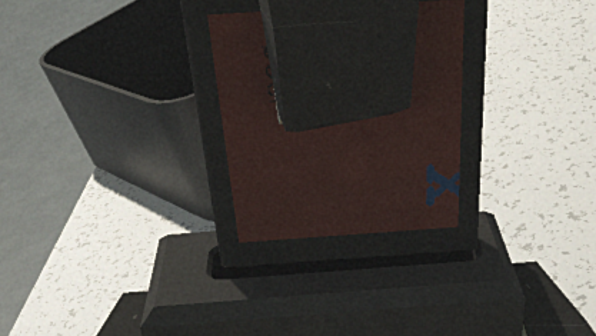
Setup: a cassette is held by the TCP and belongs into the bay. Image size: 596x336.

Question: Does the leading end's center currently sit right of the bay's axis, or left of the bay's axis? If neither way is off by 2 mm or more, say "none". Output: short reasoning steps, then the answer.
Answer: Leading end at [349, 249], bay at [344, 252]
Gap along the axis ≈ 0.4 mm
Pushed straight in, it lands at [349, 251]
Its miss has a component of 5.2 px right
Scale that way ≈ 6.46 px/mm
Offset = 5.2 / 6.46 = 0.8 mm
Answer: none
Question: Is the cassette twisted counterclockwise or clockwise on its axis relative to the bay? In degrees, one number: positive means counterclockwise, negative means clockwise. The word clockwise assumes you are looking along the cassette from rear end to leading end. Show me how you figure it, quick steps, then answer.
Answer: Across its leading end, its midline runs from [227, 258] to [470, 241]
Matched to the bay, that would run from [227, 258] to [470, 241]
So it's rolled about 0°
Answer: 0
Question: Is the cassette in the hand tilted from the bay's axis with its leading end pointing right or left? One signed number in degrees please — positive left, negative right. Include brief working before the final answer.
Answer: Leading end at [349, 249]
20 mm back along its center line: [342, 134]
If it were straight, that would be at [342, 133]
The difference has a component of 0.4 px right
At about 7.04 px/mm, that's 0.4 / 7.04 = 0.1 mm
Its rear end leans asin(0.1 / 20) = 0° that way
Answer: 0
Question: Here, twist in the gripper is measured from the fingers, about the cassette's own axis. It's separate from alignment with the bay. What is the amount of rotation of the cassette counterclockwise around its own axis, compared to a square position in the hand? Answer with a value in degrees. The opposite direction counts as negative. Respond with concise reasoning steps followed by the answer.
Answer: Across its leading end, its midline runs from [227, 258] to [470, 241]
Square in the fingers, that would run from [227, 271] to [464, 228]
So it's rolled about 11° clockwise
Answer: -11
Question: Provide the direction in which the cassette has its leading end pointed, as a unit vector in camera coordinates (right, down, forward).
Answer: [0.04, 0.83, 0.56]
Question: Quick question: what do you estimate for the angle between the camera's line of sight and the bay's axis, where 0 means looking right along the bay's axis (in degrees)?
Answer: 55°
